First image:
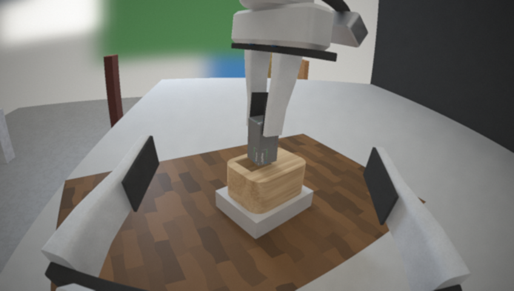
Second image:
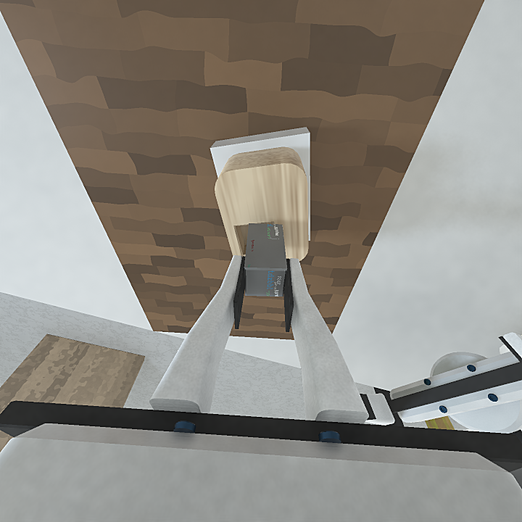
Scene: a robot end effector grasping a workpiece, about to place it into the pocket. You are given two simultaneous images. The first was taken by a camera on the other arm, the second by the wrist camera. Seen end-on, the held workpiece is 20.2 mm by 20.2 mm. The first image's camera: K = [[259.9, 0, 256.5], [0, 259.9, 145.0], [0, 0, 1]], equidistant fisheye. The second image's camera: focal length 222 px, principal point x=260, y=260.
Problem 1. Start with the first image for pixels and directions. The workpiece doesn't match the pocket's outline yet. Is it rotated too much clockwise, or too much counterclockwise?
It's rotated too much clockwise.
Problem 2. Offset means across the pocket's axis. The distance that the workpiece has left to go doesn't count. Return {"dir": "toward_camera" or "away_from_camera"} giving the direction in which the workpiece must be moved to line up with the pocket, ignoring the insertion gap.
{"dir": "away_from_camera"}
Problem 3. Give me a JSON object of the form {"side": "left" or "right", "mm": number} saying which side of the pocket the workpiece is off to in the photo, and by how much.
{"side": "right", "mm": 8.0}
